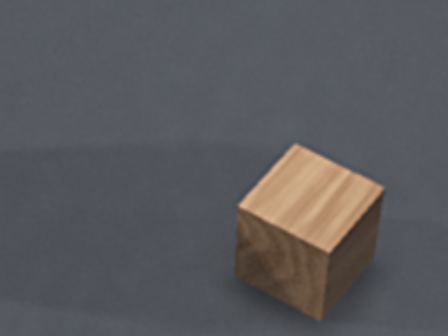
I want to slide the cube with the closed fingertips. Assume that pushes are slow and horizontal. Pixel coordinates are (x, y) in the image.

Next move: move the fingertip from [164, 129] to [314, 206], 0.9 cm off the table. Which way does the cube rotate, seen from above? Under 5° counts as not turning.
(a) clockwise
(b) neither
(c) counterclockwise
a
